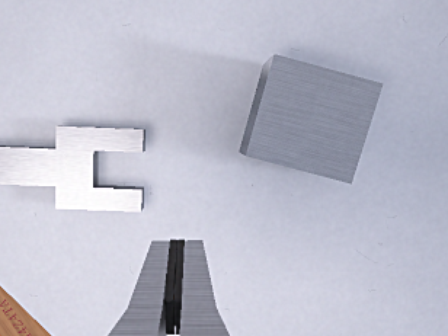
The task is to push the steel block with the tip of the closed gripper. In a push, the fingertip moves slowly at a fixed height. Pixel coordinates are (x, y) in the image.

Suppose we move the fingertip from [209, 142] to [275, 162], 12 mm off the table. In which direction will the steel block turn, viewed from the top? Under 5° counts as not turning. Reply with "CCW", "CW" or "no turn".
CCW

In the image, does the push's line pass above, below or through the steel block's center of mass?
Below it

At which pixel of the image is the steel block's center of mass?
[305, 120]

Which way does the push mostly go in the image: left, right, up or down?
right
